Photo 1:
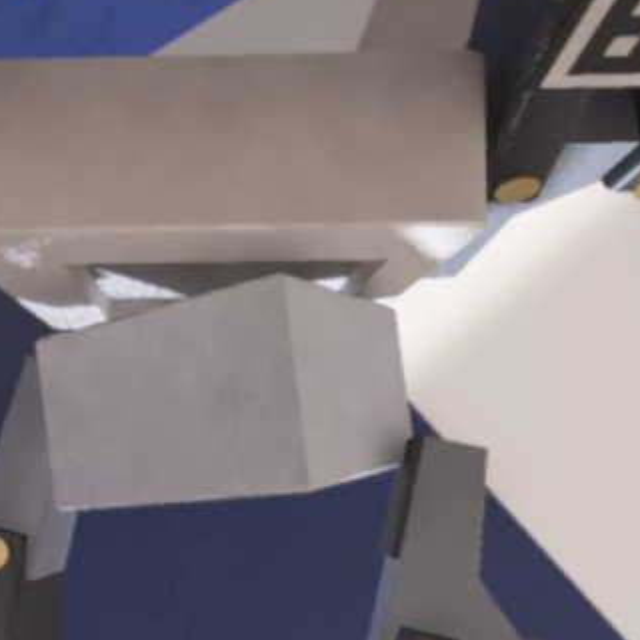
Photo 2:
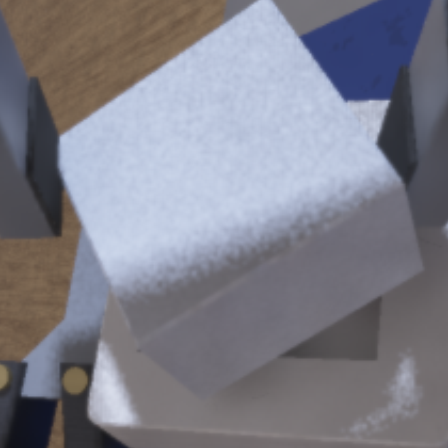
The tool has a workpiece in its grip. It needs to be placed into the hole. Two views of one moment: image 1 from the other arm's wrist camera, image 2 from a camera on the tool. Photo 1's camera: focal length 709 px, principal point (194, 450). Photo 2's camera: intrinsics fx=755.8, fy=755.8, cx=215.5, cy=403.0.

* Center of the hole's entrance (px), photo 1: (222, 296)
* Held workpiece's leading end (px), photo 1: (224, 321)
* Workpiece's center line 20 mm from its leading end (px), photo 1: (242, 466)
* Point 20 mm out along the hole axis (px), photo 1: (223, 438)
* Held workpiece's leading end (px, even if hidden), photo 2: (257, 246)
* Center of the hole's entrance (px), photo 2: (265, 246)
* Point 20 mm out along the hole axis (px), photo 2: (239, 173)
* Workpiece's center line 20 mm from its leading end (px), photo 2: (211, 172)
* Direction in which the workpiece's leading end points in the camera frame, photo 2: [0.35, 0.29, 0.89]
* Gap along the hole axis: 4.0 mm
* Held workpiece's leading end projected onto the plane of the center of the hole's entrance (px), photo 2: (262, 258)
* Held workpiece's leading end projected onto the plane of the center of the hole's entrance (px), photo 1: (224, 292)

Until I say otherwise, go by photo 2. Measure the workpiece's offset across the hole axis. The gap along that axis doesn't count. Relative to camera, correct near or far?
Far

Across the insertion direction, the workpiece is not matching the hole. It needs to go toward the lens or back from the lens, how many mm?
Back from the lens, 1.9 mm.

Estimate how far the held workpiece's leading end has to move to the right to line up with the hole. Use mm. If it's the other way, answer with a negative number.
1.2

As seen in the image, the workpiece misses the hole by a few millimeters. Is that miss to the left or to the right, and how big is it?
To the left, 1.2 mm

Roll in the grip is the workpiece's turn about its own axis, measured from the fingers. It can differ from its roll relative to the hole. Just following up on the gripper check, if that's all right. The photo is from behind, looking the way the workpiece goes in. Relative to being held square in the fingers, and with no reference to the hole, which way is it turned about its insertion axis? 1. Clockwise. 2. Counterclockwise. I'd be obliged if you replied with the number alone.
2

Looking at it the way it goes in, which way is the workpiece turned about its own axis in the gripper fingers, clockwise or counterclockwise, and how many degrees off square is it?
24° counterclockwise

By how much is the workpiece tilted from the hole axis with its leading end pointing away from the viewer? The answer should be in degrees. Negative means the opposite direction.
-2

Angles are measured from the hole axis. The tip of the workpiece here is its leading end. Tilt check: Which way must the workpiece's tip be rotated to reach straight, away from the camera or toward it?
The tip must be rotated 2° away from the camera.

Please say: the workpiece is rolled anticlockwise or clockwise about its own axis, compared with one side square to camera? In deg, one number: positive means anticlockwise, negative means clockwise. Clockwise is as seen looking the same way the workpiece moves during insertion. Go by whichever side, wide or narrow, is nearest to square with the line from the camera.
-2

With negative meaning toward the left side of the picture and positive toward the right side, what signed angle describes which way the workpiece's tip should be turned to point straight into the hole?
-6°

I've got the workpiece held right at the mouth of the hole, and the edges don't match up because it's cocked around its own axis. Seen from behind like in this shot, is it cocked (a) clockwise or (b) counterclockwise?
b

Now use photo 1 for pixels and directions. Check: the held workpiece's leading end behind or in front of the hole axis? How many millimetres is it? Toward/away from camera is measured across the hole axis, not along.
In front, 2.2 mm

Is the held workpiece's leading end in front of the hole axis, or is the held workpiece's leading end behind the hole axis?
In front

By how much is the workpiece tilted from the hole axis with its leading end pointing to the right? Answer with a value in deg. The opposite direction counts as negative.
-7

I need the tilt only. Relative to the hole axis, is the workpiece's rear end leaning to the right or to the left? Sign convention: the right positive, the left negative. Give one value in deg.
7
